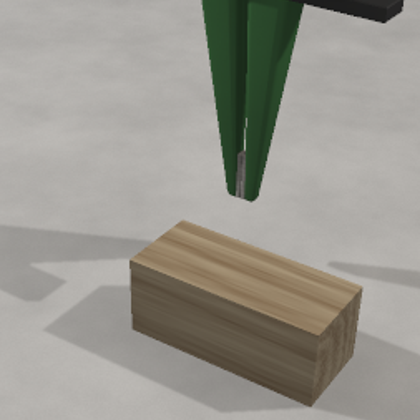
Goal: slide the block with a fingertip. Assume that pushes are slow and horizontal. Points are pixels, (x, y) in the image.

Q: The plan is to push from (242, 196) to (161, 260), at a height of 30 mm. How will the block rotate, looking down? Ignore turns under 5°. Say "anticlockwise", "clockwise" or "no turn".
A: anticlockwise
